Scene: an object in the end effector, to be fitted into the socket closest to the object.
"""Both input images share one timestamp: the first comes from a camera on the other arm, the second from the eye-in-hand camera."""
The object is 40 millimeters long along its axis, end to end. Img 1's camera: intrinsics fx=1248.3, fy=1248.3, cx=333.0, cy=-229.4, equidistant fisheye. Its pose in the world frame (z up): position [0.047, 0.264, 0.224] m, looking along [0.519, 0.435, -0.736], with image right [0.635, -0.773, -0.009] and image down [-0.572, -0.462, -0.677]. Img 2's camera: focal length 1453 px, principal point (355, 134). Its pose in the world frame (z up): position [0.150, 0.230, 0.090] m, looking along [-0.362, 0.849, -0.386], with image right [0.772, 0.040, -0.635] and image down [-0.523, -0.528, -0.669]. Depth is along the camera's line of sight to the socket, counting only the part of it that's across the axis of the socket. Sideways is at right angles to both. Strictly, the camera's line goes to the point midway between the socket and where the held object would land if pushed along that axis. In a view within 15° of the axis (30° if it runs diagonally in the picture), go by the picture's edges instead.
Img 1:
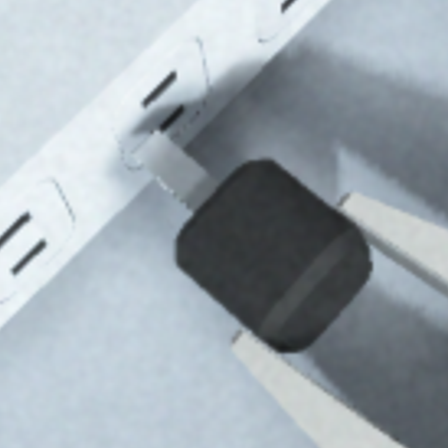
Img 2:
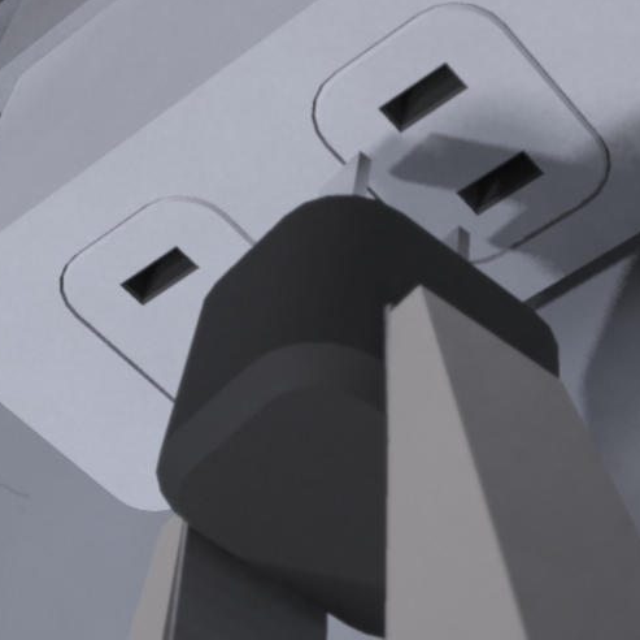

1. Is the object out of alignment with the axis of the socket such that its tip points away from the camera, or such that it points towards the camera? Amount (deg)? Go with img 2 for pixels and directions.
0.4° towards
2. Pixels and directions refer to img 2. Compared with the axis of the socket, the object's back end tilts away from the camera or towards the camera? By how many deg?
0.4° away
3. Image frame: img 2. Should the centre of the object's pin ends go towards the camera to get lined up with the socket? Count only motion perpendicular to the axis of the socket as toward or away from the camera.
yes
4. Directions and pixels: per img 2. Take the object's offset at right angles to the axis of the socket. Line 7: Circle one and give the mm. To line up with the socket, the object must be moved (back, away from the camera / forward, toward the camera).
Forward, toward the camera, 4 mm
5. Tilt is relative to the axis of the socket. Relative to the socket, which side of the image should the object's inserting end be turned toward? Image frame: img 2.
Left
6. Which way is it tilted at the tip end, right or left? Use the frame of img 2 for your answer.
right
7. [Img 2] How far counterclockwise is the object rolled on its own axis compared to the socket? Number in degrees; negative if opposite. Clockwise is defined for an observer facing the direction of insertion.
+10.8
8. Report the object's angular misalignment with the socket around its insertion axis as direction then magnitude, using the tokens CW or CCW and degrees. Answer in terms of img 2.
CCW 10.8
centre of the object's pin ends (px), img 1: (154, 153)
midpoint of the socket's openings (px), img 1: (163, 106)
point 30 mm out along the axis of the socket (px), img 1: (292, 206)
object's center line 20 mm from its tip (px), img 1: (237, 225)
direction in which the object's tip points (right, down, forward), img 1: [-0.74, -0.47, 0.48]
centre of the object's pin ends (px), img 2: (395, 209)
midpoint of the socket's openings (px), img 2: (462, 141)
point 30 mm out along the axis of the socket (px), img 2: (470, 335)
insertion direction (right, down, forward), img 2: [0.04, -0.53, 0.85]
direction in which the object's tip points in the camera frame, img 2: [0.09, -0.53, 0.84]
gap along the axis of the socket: 6 mm
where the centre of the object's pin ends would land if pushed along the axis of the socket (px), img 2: (396, 178)
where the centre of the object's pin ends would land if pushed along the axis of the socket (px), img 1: (132, 135)
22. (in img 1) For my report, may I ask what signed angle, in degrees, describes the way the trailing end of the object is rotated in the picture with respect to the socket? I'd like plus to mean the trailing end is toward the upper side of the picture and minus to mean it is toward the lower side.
-2.2°
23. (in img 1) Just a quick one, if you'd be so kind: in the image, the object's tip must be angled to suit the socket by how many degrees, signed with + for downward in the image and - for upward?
+2.2°
